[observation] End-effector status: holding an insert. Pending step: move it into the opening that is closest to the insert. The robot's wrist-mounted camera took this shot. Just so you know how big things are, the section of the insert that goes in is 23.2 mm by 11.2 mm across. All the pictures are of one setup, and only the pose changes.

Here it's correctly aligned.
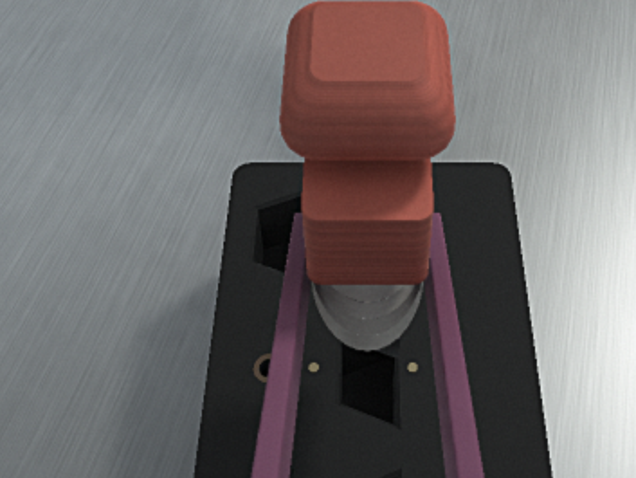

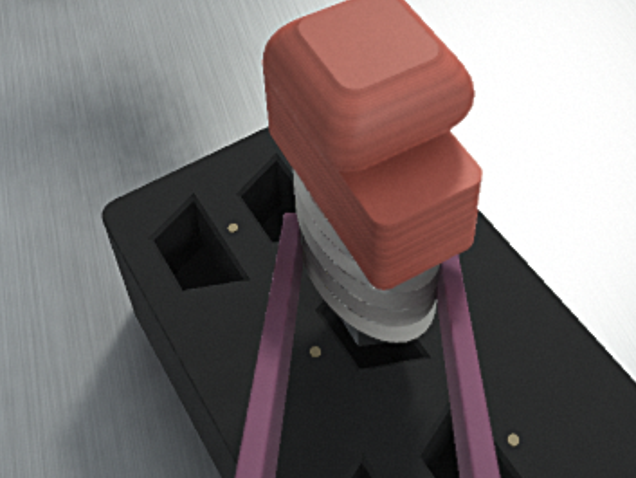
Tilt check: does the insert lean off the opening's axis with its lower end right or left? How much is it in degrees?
0°

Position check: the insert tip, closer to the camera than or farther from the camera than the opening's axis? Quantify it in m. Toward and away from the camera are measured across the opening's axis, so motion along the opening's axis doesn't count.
0.0000 m

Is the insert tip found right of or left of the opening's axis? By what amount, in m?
0.0000 m

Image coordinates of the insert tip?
(364, 313)

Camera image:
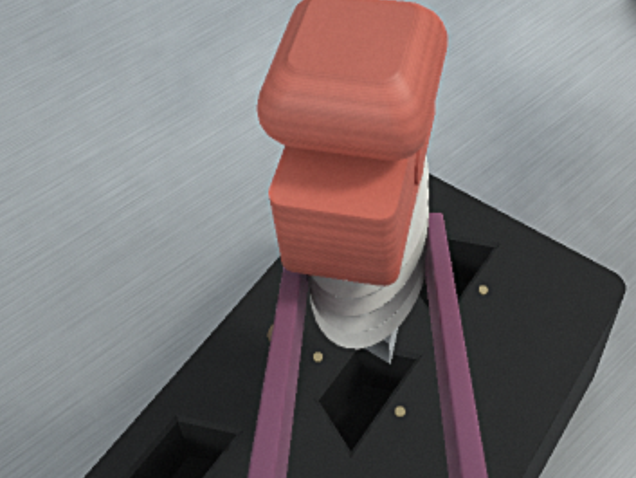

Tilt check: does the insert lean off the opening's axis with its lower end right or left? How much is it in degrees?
3° right

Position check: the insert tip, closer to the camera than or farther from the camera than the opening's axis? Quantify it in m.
0.0039 m farther

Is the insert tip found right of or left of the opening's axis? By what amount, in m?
0.0024 m right

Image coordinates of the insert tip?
(374, 314)
